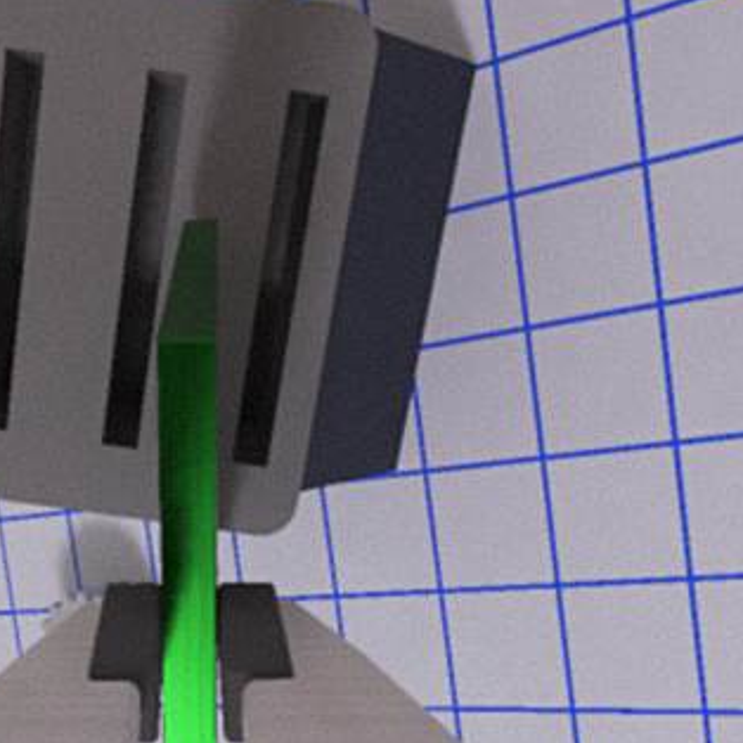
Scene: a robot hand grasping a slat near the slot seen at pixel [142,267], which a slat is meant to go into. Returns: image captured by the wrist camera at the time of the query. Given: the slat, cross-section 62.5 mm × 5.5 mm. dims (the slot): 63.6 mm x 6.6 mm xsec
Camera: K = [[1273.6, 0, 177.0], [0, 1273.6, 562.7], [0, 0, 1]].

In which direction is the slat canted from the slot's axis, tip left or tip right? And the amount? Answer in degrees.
right, 1 deg
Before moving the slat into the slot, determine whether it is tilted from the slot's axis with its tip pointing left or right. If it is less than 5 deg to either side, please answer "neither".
neither
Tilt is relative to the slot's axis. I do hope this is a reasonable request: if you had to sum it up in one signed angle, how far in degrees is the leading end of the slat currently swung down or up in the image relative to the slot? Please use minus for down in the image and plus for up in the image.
+4°
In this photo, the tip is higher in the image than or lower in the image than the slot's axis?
lower
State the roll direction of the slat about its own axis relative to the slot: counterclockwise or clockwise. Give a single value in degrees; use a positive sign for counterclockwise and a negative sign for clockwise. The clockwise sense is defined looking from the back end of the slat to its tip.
9
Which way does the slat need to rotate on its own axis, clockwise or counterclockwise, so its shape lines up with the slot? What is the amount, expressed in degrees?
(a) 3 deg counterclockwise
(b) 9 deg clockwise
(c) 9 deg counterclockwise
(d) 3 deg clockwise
b
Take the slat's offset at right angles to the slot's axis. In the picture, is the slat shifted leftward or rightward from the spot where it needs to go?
It's shifted rightward.
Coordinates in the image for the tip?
(202, 405)
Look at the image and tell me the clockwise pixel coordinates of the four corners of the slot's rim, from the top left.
(148, 68), (187, 74), (137, 449), (101, 444)
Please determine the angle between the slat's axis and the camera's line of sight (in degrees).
14 deg
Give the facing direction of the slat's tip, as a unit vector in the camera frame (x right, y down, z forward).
[0.03, -0.36, 0.93]
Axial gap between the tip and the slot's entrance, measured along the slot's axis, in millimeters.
Unclear from nearly end-on: roughly 0 to 10 mm. A side view would settle it.
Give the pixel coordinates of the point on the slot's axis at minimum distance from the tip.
(141, 270)
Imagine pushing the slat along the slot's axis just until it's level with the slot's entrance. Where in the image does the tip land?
(201, 399)
